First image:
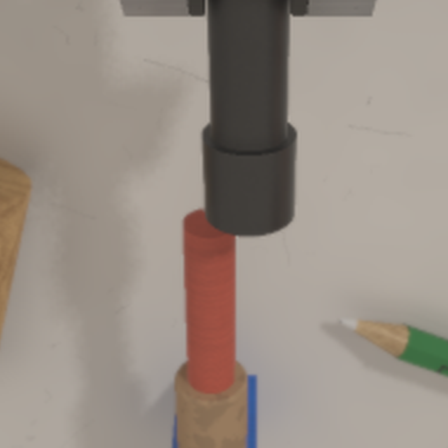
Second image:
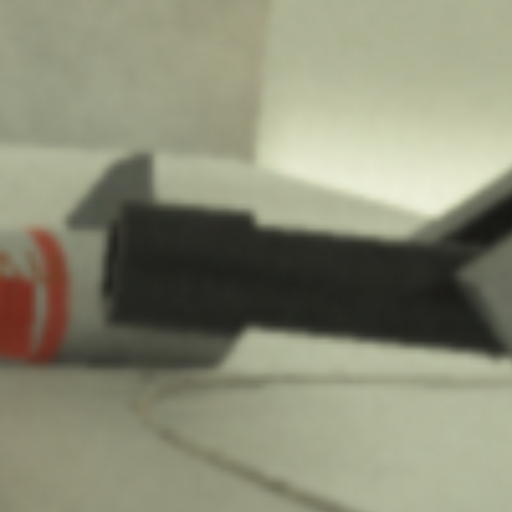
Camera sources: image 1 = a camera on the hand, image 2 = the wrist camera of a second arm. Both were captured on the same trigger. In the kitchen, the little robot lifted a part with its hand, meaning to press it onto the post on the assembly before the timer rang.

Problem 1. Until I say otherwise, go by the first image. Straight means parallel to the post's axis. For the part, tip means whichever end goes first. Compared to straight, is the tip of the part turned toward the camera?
Yes
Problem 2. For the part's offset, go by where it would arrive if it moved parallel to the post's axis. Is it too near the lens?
Yes
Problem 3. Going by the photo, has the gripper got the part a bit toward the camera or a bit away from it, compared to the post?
A bit toward the camera, 8.0 mm.
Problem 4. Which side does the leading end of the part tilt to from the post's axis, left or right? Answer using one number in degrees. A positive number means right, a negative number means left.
1
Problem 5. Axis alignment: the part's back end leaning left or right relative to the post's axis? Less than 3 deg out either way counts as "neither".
neither
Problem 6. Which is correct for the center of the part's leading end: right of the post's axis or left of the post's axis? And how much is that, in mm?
6.5 mm right
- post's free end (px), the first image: [209, 222]
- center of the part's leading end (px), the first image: [249, 213]
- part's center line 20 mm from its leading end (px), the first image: [249, 92]
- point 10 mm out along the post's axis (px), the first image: [208, 170]
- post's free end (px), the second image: [32, 318]
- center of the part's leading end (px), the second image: [110, 261]
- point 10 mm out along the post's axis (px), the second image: [125, 326]
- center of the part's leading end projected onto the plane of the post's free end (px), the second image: [41, 256]
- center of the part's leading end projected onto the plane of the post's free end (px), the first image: [249, 250]
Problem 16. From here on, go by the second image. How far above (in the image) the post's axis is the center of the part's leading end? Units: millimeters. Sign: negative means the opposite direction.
6.9
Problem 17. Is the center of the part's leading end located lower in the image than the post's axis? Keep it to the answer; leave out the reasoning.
no
